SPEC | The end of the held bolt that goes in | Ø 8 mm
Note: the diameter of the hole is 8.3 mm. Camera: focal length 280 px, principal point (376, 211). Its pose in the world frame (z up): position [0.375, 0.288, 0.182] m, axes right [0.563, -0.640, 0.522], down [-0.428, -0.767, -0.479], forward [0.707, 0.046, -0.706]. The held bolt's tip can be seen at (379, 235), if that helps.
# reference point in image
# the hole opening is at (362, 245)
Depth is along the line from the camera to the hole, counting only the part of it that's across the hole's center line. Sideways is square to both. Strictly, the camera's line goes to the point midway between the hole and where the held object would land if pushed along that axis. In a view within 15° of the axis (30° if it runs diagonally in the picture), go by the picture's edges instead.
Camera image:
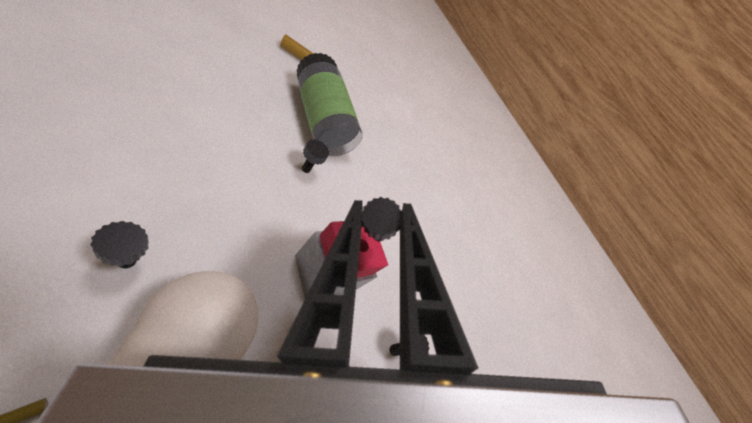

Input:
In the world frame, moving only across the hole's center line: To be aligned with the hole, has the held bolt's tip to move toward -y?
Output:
No

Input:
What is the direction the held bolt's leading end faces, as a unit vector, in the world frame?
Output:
[0.46, -0.24, -0.85]

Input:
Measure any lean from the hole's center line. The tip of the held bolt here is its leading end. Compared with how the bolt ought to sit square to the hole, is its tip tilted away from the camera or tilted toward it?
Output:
Away from the camera

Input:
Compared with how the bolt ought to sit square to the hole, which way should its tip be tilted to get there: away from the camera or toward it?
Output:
Toward it

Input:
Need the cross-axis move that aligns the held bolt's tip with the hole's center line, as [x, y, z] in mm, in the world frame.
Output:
[-3.4, 1.4, 0.0]

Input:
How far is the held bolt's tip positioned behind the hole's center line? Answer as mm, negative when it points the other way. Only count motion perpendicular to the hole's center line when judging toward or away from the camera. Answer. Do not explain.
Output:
3

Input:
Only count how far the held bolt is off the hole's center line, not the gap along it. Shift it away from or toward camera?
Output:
Toward

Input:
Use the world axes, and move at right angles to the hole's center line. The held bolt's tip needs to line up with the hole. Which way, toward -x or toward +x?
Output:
-x
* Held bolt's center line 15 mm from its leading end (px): (380, 225)
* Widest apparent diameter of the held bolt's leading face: 14 px
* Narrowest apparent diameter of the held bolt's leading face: 13 px
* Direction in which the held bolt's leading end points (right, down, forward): [-0.03, 0.40, 0.92]
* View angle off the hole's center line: 39°
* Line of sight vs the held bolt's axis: 19°
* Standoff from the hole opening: 13 mm
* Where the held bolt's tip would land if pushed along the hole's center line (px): (367, 244)
